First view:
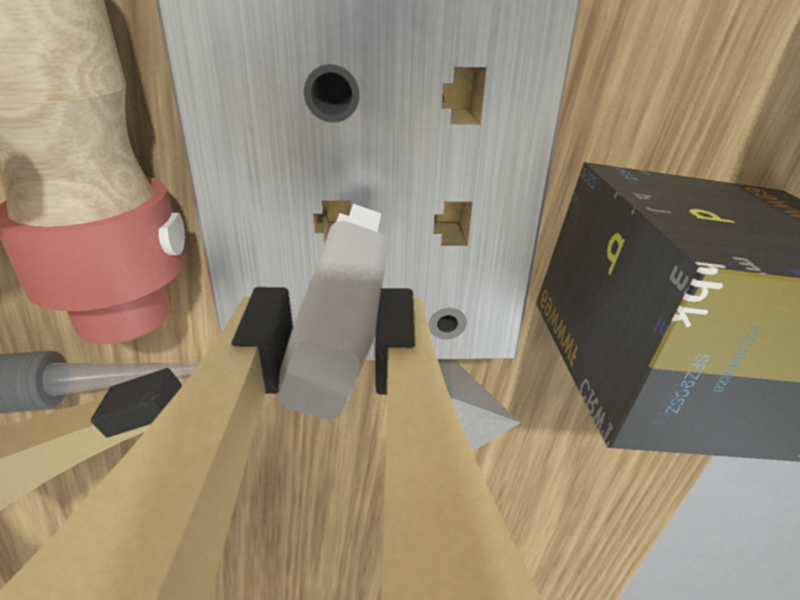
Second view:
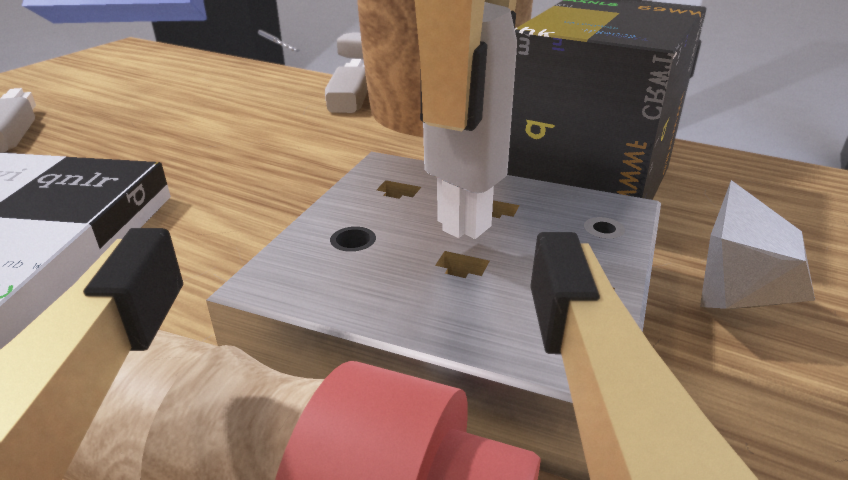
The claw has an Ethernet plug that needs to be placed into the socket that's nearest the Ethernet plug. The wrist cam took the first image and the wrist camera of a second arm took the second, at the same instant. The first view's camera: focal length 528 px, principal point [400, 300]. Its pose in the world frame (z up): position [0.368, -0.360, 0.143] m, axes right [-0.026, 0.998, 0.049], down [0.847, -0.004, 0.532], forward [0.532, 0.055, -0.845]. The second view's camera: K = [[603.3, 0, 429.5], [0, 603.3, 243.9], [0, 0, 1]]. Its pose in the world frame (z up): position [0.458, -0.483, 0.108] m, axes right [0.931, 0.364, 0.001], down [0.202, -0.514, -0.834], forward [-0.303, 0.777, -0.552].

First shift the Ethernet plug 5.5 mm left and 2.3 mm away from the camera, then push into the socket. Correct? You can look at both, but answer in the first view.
Not yet. Tilt the Ethernet plug's back end 6° right, pivoting on its tip. Turn it 18° counterclockwise, as seen from its back end. Then make that move, and slide it straight in.
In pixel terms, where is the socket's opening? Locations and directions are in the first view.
[337, 223]
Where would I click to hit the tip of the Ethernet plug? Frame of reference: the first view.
[359, 230]
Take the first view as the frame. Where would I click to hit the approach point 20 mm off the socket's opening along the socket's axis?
[332, 262]
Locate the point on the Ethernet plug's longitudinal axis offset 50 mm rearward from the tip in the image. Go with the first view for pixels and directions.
[320, 373]
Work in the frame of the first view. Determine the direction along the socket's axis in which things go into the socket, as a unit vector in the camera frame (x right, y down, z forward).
[-0.05, -0.53, 0.85]
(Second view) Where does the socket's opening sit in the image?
[462, 263]
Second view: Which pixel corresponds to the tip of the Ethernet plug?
[464, 224]
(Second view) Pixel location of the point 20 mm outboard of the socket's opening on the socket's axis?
[465, 191]
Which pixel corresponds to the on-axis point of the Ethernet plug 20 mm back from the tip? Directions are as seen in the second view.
[465, 153]
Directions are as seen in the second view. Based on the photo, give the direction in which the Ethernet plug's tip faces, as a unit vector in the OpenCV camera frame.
[0.02, 0.77, 0.63]
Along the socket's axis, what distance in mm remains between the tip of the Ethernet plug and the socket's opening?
7.5 mm
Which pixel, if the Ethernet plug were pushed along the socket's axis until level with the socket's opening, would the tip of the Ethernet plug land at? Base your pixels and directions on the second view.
[463, 249]
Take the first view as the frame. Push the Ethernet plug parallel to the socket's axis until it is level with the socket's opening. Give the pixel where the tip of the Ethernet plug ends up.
[360, 217]
